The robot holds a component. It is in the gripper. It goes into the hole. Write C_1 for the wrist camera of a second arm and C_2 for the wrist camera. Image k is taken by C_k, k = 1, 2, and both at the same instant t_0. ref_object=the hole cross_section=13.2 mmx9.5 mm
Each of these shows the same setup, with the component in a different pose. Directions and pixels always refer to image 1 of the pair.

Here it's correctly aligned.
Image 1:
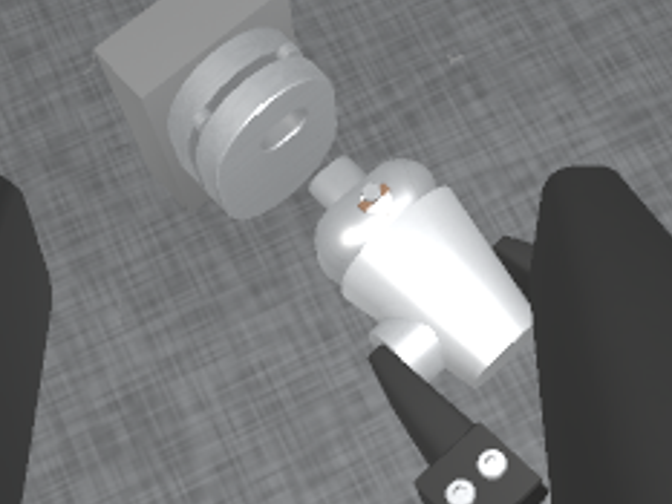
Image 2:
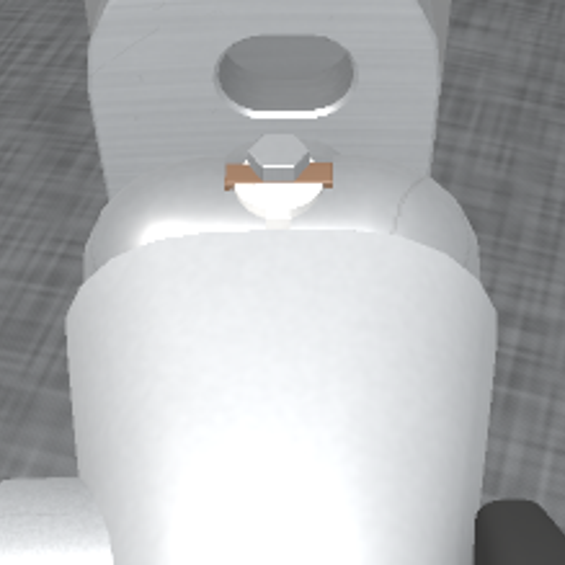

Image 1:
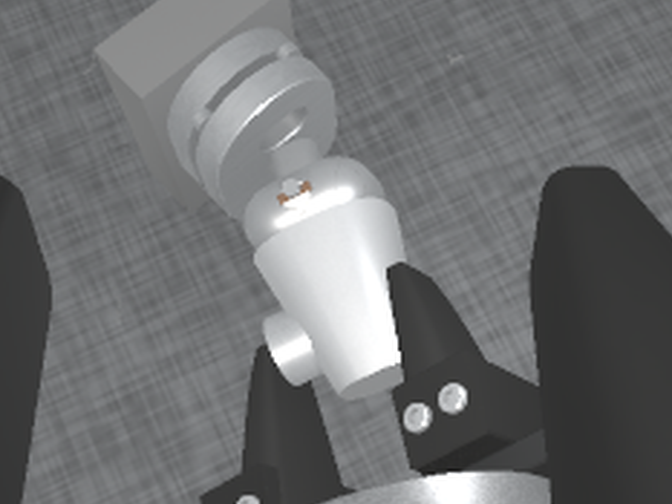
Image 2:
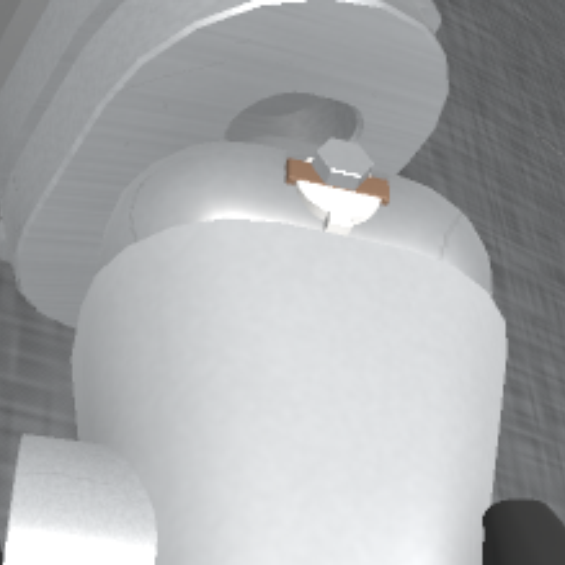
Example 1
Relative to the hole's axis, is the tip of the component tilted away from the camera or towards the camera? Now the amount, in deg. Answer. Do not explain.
5.6 degrees away
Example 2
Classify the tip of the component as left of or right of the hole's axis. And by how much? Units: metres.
0.0022 m left
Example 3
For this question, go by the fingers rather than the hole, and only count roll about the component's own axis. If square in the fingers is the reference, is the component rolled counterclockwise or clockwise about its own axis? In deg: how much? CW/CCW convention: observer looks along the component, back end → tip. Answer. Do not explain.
17.1 degrees clockwise
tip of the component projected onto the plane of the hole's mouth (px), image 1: [277, 136]

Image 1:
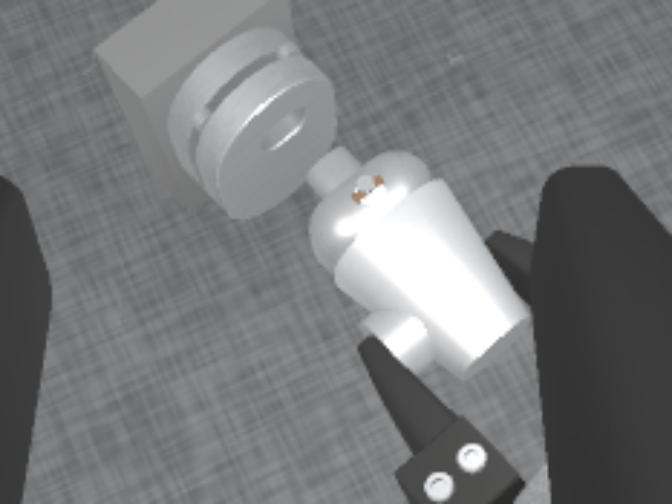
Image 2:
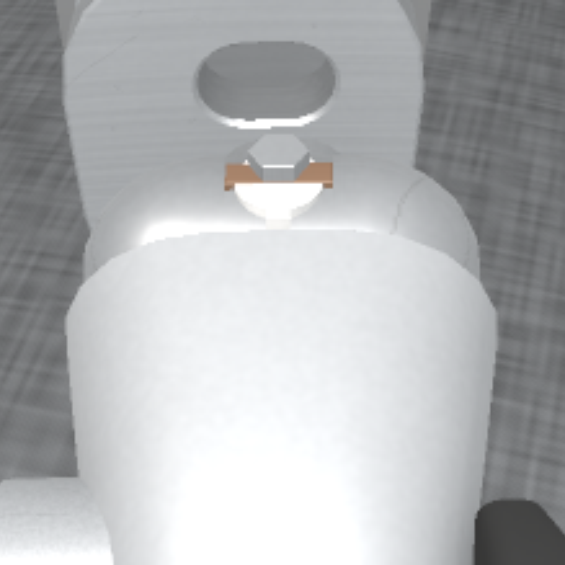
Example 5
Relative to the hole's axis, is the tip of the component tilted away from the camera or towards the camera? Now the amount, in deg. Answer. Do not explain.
0.6 degrees away
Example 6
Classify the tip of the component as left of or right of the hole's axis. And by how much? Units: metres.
0.0011 m right
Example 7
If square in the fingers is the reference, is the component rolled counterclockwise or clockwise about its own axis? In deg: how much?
0.0 degrees
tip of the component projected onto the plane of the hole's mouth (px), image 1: [289, 128]

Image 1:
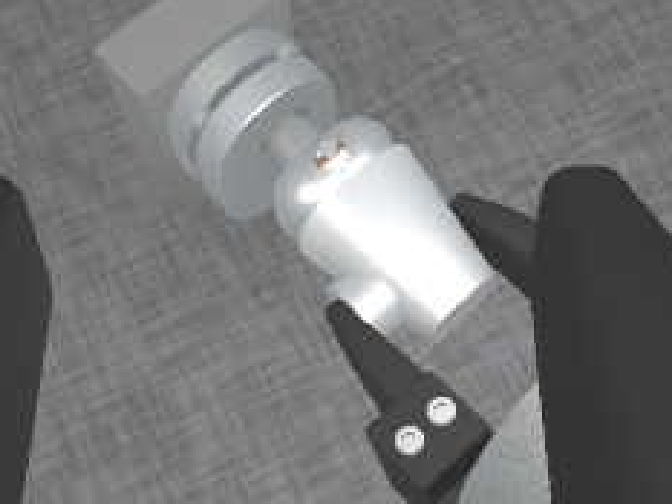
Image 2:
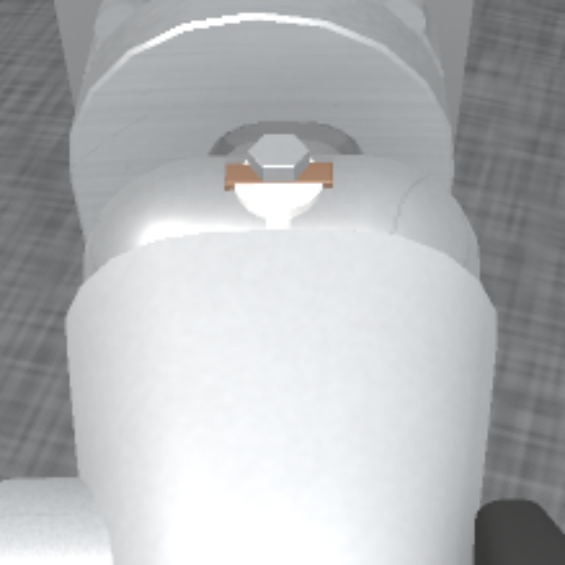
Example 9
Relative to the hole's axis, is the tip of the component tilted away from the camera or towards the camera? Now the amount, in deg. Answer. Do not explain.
0.0 degrees
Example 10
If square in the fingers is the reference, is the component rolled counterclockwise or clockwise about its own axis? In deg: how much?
0.0 degrees
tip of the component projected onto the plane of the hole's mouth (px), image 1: [283, 129]

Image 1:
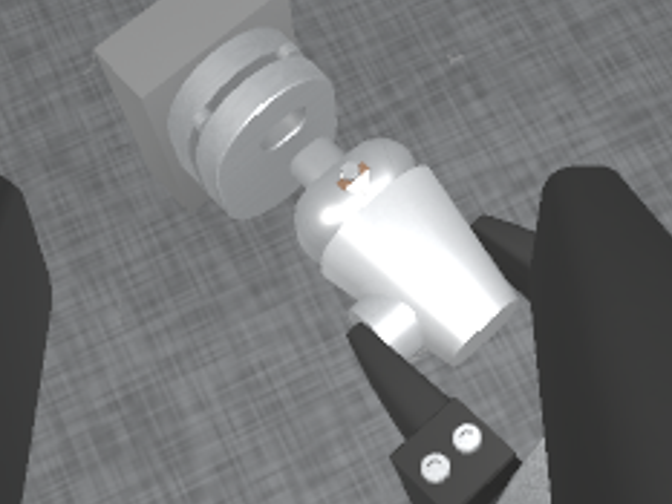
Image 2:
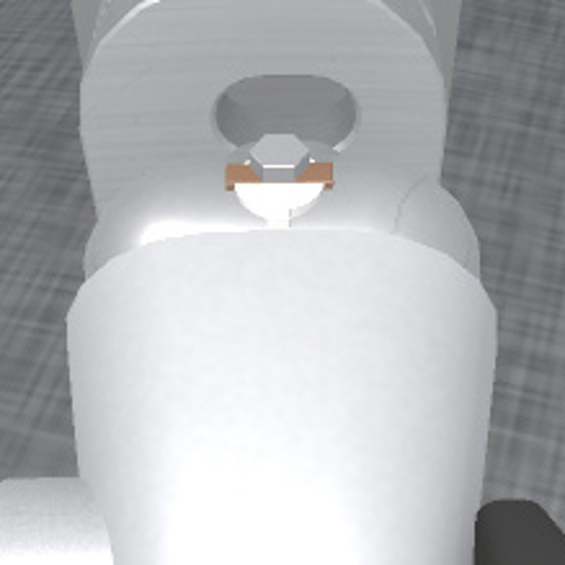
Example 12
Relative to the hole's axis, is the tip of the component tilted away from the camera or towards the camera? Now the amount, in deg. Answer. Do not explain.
0.1 degrees away
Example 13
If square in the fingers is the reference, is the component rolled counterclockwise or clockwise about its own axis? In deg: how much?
0.0 degrees
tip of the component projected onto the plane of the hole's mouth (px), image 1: [284, 129]
